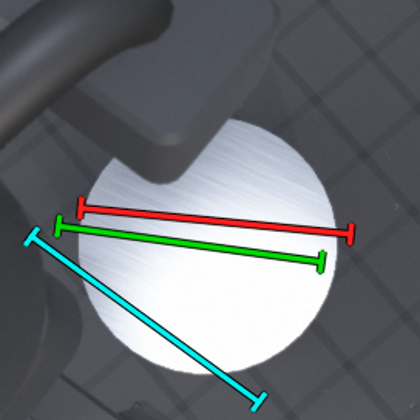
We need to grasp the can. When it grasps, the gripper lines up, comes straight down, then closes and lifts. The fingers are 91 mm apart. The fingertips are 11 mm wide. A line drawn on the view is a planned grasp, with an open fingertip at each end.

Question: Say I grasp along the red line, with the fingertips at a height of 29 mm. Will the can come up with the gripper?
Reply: Yes.
